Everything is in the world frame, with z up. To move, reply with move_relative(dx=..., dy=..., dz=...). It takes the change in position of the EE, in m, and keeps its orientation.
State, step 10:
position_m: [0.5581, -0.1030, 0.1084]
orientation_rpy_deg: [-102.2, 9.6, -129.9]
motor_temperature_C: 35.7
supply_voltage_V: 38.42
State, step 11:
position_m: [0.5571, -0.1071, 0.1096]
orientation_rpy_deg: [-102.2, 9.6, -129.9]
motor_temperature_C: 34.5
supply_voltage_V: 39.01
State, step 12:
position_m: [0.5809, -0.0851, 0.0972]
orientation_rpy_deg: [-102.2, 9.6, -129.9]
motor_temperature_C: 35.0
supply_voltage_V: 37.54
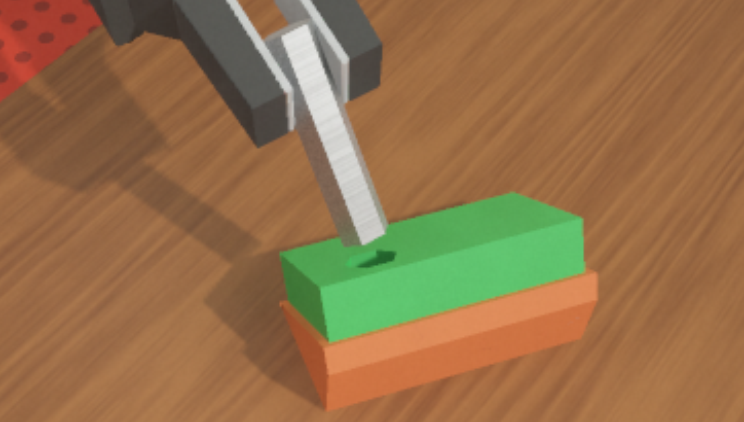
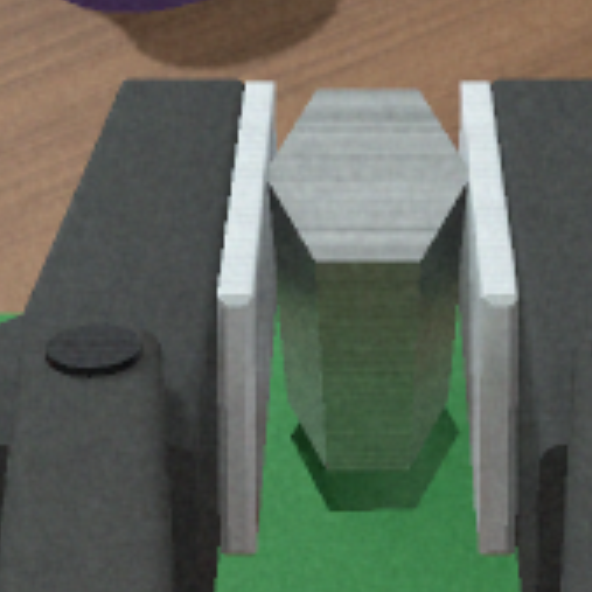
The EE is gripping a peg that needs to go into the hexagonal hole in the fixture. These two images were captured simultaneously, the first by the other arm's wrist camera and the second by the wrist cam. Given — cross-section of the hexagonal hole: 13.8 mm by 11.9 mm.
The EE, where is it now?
[0.5809, -0.0851, 0.0972]
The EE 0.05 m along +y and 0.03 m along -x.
move_relative(dx=-0.0300, dy=0.0500, dz=0.0000)
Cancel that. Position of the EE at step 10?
[0.5581, -0.1030, 0.1084]
